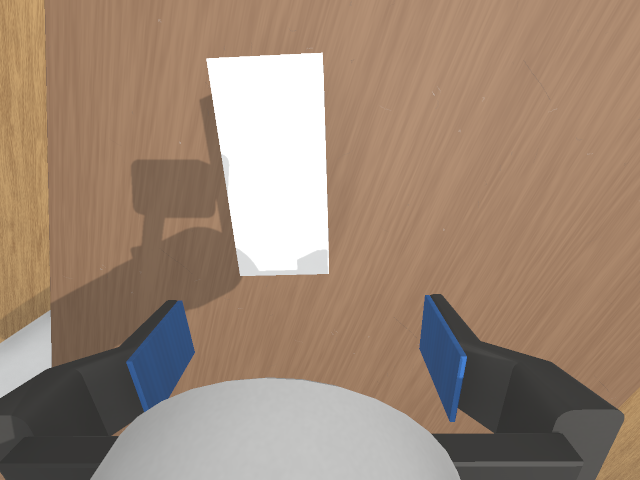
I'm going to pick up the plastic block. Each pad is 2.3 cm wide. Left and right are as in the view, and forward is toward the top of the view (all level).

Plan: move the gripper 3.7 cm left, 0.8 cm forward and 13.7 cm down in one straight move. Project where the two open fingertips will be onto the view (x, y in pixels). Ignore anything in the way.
[216, 206] and [321, 202]

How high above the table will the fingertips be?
2.3 cm

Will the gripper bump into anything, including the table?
Yes

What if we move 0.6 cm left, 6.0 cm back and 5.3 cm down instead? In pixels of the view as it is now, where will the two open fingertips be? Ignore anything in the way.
[234, 351] and [371, 349]

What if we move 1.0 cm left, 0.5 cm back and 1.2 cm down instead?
[180, 318] and [386, 314]

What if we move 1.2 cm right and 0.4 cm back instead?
[224, 336] and [455, 332]

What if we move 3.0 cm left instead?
[107, 325] and [336, 321]

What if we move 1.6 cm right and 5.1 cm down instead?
[262, 264] and [422, 260]

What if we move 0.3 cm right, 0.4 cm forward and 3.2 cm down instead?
[225, 274] and [408, 270]

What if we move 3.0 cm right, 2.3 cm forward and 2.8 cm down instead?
[280, 238] and [480, 233]

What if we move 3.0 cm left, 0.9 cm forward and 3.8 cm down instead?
[158, 258] and [333, 253]
